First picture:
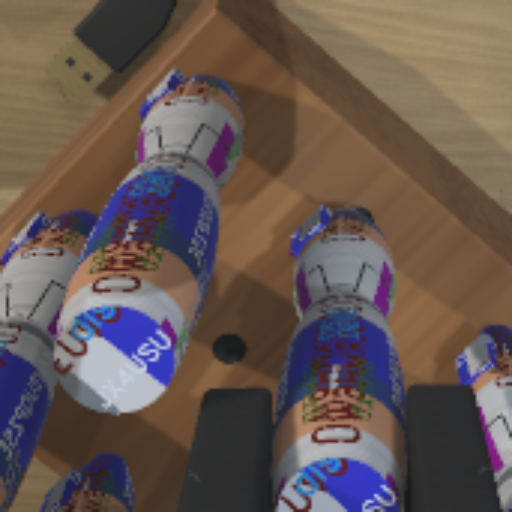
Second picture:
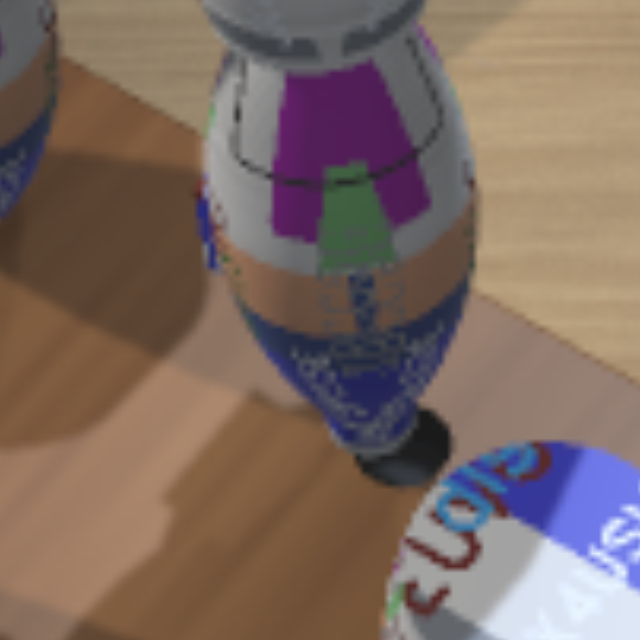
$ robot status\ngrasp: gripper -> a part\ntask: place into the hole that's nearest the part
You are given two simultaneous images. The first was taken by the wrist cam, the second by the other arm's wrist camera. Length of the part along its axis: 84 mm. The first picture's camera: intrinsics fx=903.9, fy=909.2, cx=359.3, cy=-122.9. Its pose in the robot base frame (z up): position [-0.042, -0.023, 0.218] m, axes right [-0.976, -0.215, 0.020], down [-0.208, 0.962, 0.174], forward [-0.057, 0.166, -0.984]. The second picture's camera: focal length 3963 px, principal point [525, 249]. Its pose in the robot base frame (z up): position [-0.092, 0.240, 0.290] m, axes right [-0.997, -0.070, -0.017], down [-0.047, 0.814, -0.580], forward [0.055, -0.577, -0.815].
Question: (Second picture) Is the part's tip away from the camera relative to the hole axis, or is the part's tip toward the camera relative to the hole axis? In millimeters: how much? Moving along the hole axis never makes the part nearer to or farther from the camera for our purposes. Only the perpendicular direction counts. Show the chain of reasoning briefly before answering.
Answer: The second picture: leading end at [372, 424], hole at [402, 445]
The first picture: leading end at [346, 221], hole at [356, 222]
Let g be the gap along the axis, d the offset away from the second picture's camera, and s the offset to the right in the second picture
s ≈ -2.2 mm
In the second picture it looks 1.7 mm out along the axis: 0.54 g + 0.84 d + 0.01 s = 1.7
In the first picture it looks -0.2 mm out along the axis: 0.51 g - 0.86 d + 0.07 s = -0.2
Solving: g = 1.6 mm, d = 1.0 mm
=> 1.0 mm away
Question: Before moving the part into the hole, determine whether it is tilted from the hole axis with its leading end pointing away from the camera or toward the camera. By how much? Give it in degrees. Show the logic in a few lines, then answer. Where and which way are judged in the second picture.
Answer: Leading end at [372, 424]
30 mm back along its center line: [335, 141]
If it were straight, that would be at [350, 183]
The difference has a component of 45.6 px away from the camera
At about 11.74 px/mm, that's 45.6 / 11.74 = 3.9 mm
Its tail end leans asin(3.9 / 30) = 7° that way, so its leading end points toward the camera
=> 7 degrees toward
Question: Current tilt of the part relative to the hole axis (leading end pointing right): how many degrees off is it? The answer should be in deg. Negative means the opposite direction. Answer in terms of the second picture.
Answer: 1
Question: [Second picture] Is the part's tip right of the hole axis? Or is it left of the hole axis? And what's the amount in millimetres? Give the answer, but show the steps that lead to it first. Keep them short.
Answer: Leading end at [372, 424], hole at [402, 445]
Gap along the axis ≈ 1.6 mm
Pushed straight in, it lands at [373, 435]
Its miss has a component of 28.9 px left
Scale that way ≈ 13.34 px/mm
Offset = 28.9 / 13.34 = 2.2 mm
=> 2.2 mm left
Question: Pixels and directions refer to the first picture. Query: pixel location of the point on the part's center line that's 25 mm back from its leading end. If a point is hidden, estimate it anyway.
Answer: [344, 278]
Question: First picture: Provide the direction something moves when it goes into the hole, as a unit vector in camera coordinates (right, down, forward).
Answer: [-0.02, -0.17, 0.98]
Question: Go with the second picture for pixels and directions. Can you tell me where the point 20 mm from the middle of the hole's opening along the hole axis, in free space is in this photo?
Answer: [390, 291]
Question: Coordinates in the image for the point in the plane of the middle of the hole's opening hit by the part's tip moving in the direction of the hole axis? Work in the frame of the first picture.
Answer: [346, 217]
